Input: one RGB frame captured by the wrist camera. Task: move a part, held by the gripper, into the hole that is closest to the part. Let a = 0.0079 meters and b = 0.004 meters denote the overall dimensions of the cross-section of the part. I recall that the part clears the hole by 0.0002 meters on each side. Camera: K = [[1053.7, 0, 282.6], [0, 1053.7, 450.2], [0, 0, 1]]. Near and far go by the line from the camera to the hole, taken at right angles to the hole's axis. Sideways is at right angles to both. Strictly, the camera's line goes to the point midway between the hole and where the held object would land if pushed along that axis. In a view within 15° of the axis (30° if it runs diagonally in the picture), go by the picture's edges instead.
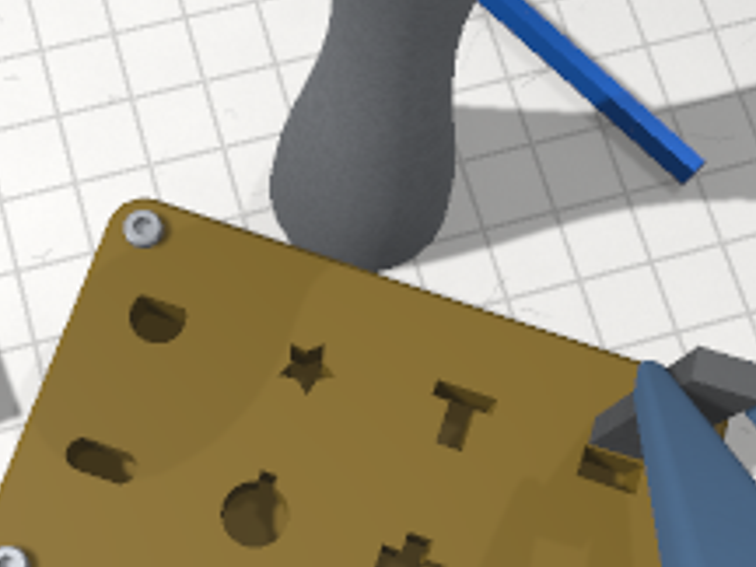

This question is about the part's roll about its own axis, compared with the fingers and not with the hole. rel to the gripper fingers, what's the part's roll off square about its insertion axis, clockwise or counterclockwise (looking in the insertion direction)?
clockwise
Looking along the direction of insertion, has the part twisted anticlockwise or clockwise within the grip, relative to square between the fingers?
clockwise
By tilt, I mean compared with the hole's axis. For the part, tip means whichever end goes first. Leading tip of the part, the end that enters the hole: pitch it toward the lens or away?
Away
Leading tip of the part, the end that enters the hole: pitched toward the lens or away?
Toward the lens
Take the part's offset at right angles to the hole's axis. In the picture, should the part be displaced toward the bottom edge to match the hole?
Yes
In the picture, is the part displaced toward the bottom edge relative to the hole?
No
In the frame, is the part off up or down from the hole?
up
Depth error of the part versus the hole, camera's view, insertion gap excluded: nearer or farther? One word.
farther
